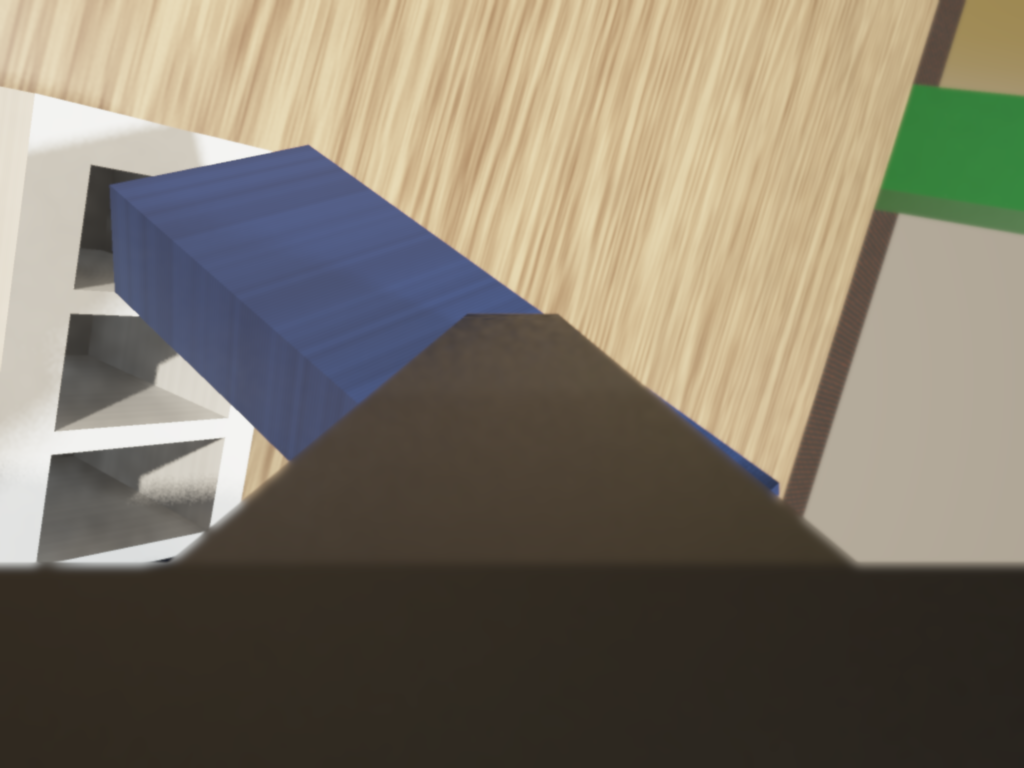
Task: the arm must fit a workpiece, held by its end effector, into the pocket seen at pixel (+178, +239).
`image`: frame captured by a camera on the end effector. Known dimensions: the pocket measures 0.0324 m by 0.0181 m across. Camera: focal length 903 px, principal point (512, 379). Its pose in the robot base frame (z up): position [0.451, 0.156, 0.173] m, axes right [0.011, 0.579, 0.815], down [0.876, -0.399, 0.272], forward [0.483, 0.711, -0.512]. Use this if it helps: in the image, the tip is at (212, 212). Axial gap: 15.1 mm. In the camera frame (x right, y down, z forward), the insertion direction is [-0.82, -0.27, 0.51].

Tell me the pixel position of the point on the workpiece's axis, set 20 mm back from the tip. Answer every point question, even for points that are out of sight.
(299, 284)
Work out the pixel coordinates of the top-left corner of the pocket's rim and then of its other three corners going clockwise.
(90, 164), (266, 197), (248, 300), (73, 289)
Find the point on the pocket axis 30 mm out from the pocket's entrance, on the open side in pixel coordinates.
(311, 280)
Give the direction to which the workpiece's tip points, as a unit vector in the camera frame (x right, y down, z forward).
[-0.72, -0.56, 0.42]
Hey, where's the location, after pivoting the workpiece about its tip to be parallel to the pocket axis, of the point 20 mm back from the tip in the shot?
(310, 239)
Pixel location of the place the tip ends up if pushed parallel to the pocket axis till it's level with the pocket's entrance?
(147, 194)
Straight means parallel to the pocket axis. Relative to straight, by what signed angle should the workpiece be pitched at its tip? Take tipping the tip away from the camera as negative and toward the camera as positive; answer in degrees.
-3°
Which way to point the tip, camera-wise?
Away from the camera.
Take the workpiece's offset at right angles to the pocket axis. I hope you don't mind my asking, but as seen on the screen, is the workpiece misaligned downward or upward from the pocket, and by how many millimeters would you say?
Upward, 5.3 mm
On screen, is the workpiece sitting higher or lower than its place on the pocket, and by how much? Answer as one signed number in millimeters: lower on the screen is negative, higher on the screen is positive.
+5.3 mm
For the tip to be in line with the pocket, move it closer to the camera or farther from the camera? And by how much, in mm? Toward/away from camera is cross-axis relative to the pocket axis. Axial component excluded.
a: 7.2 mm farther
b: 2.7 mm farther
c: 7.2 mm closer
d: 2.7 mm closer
a
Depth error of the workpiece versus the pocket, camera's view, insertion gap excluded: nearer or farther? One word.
nearer
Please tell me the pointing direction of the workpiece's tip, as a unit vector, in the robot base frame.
[-0.29, 0.11, -0.95]
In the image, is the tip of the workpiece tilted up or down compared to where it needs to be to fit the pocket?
up
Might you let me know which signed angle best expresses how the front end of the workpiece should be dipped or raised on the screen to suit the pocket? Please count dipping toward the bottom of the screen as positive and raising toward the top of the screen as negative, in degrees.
+18°
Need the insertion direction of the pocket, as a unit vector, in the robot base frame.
[0.00, 0.00, -1.00]
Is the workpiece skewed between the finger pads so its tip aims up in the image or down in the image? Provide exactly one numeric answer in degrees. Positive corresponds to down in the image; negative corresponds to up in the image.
-17
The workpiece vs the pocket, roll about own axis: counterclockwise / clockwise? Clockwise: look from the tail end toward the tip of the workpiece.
Counterclockwise
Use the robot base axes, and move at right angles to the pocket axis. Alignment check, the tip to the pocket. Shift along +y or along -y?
+y
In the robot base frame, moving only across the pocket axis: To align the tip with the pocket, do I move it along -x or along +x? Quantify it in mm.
8.2 mm +x
